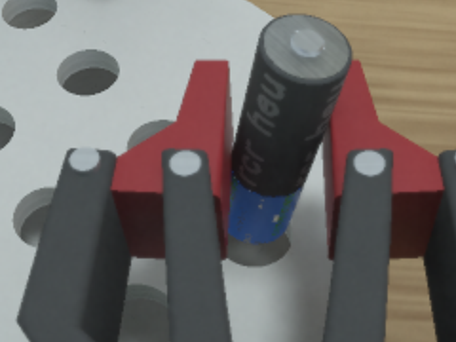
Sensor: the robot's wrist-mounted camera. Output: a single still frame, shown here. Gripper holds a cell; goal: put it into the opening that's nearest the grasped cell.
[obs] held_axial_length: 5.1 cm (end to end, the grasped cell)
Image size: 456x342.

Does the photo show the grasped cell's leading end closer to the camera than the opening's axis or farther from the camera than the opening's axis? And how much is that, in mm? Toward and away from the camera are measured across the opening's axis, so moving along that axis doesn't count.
0.0 mm

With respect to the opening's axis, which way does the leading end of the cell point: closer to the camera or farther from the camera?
Farther

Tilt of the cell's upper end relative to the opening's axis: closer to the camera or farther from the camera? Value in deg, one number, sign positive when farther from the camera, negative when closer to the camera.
-2

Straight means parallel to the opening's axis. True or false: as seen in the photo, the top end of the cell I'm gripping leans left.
False

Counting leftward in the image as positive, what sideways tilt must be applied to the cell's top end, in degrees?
8°

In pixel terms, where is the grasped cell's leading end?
(254, 213)

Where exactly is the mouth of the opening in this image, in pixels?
(254, 233)

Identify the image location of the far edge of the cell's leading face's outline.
(254, 184)

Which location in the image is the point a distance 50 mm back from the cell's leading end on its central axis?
(306, 46)

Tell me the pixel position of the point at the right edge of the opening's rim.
(293, 234)

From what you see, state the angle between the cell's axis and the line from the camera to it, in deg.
31 degrees

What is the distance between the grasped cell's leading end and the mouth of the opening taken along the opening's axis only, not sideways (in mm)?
8.0 mm

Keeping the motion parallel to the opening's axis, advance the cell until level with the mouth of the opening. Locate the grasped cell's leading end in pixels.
(253, 233)

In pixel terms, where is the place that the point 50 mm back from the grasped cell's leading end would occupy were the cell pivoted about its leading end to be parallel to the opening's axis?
(258, 33)
